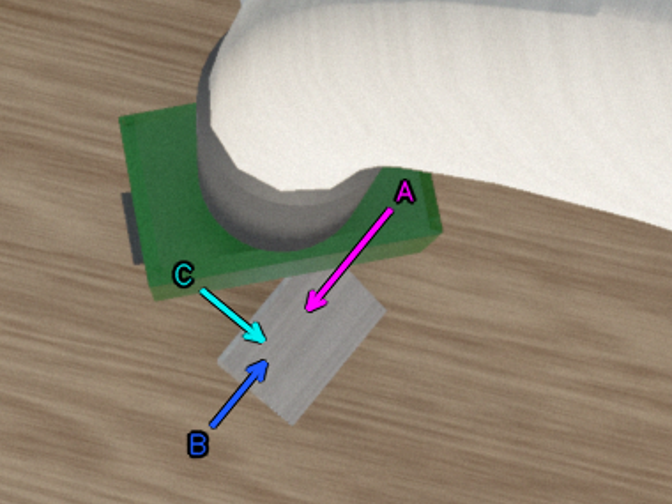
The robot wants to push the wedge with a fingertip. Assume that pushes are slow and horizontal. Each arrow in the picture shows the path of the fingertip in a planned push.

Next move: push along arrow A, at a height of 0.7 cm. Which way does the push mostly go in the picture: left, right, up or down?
down

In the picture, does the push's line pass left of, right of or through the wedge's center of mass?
Through it

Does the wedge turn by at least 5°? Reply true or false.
false
